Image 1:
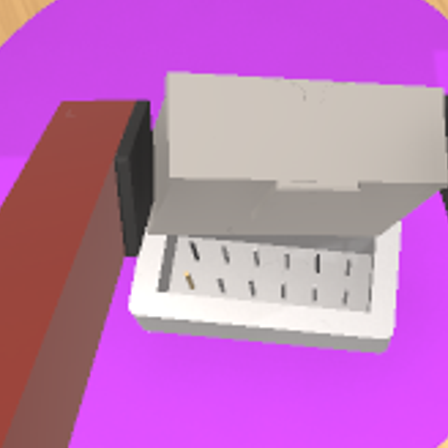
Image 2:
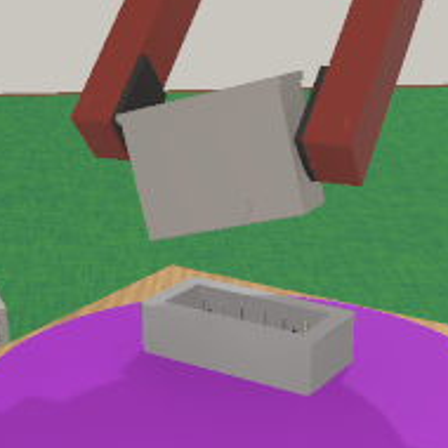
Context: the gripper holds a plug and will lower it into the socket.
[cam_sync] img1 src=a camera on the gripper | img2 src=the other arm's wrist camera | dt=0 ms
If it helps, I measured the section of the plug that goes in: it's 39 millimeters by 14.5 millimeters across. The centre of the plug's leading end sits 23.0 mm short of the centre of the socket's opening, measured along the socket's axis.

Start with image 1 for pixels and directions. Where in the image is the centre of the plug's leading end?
(265, 193)

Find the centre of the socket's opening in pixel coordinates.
(268, 263)

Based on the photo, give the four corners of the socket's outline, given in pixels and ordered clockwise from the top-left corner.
(170, 216), (376, 236), (369, 312), (156, 291)

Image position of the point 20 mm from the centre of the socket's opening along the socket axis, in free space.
(264, 229)

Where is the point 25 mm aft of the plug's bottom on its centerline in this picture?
(306, 141)

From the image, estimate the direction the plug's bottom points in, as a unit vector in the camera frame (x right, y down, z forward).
[-0.32, 0.34, 0.88]

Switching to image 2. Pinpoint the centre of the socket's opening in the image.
(246, 307)

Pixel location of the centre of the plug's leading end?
(236, 222)

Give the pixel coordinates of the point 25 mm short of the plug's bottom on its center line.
(212, 114)

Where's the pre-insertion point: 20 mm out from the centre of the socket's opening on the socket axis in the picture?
(247, 229)

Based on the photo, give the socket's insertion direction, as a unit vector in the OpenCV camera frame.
[0.01, 0.90, 0.43]

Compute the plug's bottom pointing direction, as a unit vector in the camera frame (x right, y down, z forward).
[0.23, 0.94, 0.26]

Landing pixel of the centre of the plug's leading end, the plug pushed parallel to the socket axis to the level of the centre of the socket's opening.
(236, 314)

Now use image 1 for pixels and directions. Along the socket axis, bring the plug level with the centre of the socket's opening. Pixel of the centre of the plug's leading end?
(270, 237)

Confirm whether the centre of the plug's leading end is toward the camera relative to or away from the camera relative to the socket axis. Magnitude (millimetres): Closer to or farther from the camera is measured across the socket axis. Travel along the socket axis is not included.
Away, 5.1 mm

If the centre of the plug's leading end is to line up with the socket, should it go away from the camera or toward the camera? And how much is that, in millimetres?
Toward, 5.1 mm

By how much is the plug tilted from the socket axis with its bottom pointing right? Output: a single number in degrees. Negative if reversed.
-15

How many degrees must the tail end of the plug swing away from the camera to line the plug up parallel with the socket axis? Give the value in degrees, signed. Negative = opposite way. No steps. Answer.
5

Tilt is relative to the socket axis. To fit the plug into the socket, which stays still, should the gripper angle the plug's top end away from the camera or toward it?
Angle the top end 5 degrees away from the camera.

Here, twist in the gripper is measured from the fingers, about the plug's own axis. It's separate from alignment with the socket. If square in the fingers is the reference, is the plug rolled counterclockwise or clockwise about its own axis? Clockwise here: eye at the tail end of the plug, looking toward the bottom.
Counterclockwise

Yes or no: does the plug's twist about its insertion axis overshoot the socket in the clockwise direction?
No
